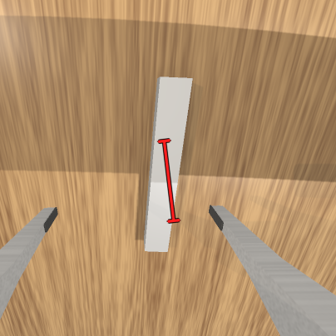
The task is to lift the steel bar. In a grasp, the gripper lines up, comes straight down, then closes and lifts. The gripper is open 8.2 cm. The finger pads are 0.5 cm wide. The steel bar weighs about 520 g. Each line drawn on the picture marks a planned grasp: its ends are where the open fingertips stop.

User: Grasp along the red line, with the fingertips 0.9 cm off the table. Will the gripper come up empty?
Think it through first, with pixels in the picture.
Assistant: Open fingertips: [164, 140] and [173, 220]
Way in: a finger hits the steel bar at [162, 142].
Answer: Yes
